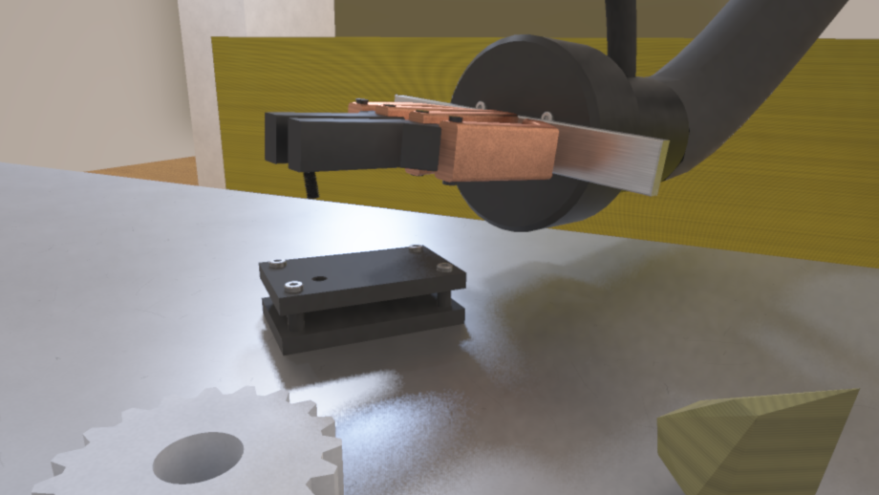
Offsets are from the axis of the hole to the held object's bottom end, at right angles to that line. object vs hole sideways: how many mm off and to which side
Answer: 1 mm, left
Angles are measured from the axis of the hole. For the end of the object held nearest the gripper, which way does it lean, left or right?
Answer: left
